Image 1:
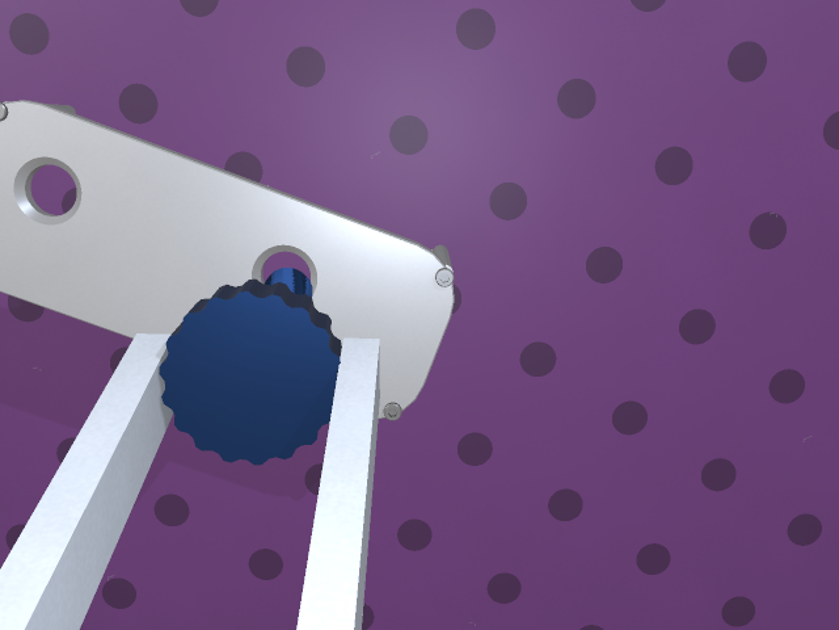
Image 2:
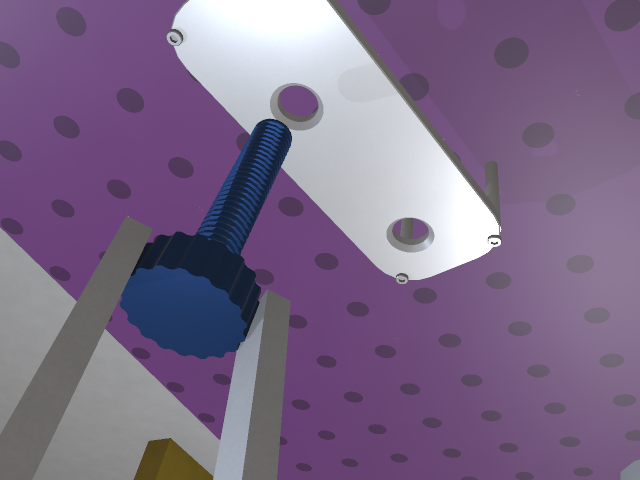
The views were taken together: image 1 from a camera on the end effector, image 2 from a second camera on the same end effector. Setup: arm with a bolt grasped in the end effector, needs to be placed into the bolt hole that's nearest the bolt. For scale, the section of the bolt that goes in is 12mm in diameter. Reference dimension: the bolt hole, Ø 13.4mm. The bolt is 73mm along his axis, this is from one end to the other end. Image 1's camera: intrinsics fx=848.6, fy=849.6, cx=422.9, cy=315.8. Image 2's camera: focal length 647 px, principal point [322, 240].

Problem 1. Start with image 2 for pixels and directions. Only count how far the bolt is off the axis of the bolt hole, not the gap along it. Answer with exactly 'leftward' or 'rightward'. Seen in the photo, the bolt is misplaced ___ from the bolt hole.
leftward

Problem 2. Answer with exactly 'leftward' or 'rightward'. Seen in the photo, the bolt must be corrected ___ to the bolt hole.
rightward

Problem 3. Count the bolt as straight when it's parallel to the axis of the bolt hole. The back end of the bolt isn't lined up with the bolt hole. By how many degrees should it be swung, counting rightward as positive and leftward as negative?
+4°

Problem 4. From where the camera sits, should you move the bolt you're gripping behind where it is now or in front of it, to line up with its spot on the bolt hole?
Behind
